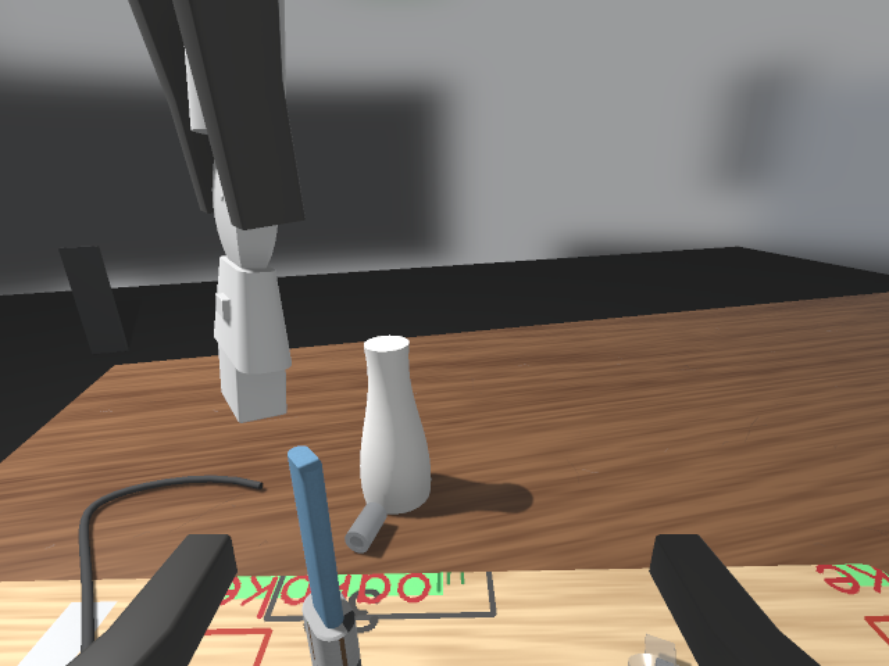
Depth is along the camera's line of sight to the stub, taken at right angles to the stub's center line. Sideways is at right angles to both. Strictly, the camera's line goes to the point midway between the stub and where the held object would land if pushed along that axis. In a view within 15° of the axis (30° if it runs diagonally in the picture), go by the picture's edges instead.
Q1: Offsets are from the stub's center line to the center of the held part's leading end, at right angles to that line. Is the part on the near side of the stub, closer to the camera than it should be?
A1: Yes
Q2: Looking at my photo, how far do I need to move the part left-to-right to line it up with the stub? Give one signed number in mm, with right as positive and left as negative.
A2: +8.9 mm
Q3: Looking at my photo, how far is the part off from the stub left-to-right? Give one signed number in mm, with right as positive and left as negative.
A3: -8.9 mm
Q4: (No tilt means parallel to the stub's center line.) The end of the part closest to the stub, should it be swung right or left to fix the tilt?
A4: It should be swung right.
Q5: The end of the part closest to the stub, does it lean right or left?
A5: It leans left.
